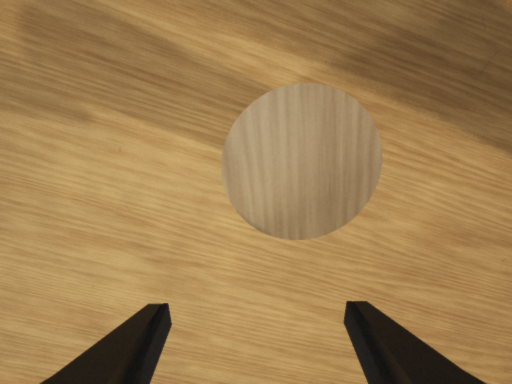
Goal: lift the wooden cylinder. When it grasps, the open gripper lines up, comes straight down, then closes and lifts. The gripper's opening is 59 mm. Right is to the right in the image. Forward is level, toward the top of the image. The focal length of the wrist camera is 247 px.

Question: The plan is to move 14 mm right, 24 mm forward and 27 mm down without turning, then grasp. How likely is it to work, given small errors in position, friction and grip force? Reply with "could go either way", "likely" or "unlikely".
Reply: could go either way

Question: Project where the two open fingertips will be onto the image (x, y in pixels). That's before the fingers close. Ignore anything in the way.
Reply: (219, 215) and (363, 214)

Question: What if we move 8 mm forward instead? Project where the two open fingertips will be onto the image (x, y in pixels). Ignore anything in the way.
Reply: (167, 294) and (347, 292)

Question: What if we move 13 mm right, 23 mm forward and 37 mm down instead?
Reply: (220, 208) and (351, 206)

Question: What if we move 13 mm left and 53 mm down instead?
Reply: (177, 235) and (286, 233)
